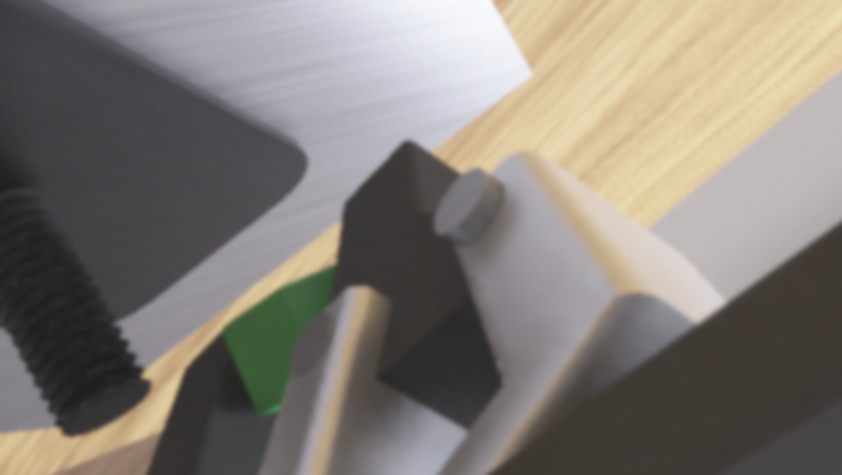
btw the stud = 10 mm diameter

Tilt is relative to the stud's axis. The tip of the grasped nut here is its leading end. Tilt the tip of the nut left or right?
Left
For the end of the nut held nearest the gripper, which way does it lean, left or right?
left
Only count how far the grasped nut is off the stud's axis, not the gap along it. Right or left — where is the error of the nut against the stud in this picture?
Right
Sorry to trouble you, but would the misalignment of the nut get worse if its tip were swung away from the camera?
No
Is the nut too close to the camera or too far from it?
Too close
